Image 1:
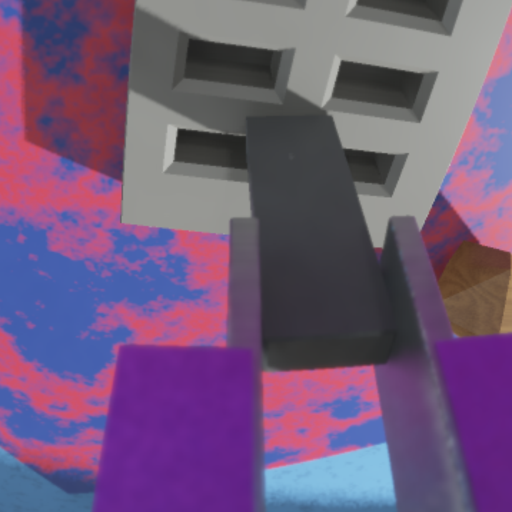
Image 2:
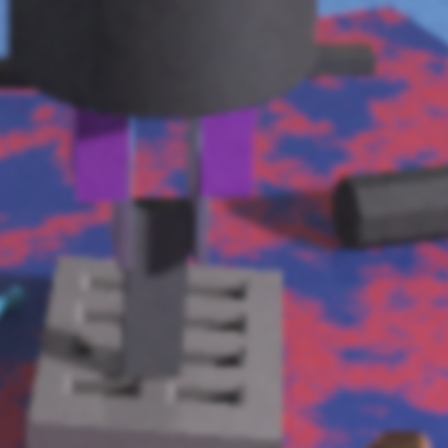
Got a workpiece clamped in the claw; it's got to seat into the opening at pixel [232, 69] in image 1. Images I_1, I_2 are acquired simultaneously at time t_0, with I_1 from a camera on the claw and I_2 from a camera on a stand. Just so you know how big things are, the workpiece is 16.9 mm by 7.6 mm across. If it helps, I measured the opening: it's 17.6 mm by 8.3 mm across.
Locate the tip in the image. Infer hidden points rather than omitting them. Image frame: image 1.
[288, 130]
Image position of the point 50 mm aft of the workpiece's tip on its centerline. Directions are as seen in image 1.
[325, 332]
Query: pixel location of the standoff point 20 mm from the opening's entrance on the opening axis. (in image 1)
[235, 126]
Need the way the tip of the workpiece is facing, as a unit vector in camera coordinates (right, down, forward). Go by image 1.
[-0.04, -0.55, 0.84]
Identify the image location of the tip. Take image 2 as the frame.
[150, 371]
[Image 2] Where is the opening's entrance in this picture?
[107, 347]
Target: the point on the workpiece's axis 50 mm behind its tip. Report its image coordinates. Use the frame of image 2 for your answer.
[159, 214]
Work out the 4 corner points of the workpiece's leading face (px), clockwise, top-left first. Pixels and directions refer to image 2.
[121, 365], [176, 365], [179, 377], [123, 377]
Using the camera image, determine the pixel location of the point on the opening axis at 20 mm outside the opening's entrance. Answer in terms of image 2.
[110, 287]
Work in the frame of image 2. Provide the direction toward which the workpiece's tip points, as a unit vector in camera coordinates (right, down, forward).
[-0.04, 0.88, 0.47]
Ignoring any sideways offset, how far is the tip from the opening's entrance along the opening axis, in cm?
0.0 cm
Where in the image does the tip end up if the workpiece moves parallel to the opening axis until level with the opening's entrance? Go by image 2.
[150, 372]
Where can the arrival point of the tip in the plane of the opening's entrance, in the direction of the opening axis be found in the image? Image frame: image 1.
[288, 130]
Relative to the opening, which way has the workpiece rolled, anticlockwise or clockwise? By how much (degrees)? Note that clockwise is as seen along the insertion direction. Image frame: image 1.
anticlockwise, 10°
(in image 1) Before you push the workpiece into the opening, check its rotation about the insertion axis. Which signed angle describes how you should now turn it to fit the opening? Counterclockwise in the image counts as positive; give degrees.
-10°
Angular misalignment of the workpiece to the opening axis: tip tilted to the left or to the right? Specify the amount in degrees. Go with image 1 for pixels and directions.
0°
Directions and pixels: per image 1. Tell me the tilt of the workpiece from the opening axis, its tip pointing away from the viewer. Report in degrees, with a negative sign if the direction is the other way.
1
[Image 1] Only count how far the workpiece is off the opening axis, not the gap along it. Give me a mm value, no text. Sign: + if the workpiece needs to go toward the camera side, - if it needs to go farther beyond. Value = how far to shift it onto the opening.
15
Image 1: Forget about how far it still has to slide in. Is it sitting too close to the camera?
No
